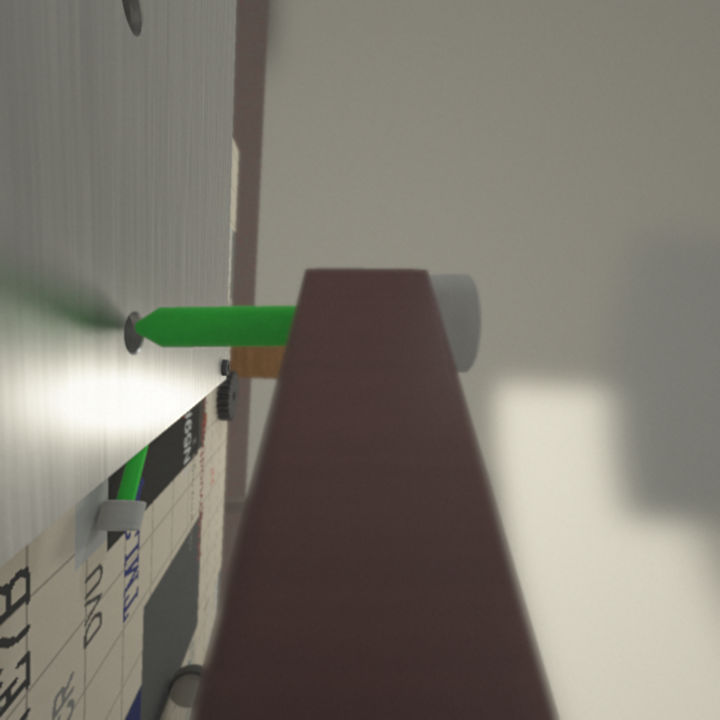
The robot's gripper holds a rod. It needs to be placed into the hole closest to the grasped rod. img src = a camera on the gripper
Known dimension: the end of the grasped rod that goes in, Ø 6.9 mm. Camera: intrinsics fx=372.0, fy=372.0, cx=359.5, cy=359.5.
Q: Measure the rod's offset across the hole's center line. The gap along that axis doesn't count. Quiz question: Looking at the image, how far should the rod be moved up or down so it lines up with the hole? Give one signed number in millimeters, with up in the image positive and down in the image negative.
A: -1 mm
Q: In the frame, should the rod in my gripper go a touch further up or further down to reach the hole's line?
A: down
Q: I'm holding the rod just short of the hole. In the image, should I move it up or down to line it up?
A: down
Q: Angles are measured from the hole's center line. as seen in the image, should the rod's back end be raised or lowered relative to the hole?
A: it should be lowered.
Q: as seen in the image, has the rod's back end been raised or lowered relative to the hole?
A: it's been raised.
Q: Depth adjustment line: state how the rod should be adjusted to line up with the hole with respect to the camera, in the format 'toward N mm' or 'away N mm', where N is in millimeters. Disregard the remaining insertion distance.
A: away 1 mm
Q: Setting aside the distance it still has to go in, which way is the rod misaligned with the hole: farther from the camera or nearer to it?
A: Nearer
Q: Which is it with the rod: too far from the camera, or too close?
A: Too close to the camera, 1 mm.
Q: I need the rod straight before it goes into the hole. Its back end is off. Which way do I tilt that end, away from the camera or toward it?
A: Away from the camera.
